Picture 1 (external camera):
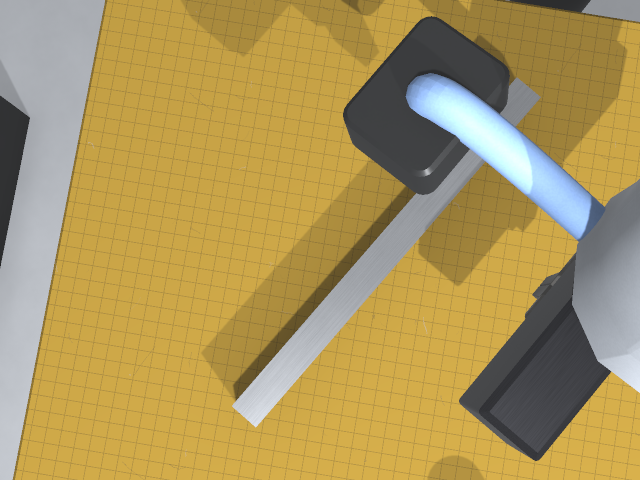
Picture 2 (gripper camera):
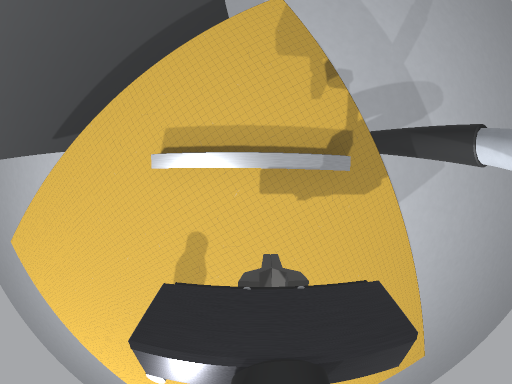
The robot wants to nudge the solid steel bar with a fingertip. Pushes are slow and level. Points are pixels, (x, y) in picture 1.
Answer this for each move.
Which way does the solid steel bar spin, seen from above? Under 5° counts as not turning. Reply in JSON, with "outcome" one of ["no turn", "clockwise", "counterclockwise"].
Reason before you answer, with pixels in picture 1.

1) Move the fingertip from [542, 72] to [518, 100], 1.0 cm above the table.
Center of mass: [386, 251]
The line of the push goes through the center of mass.
That leaves almost no lever to turn it.
Answer: {"outcome": "no turn"}
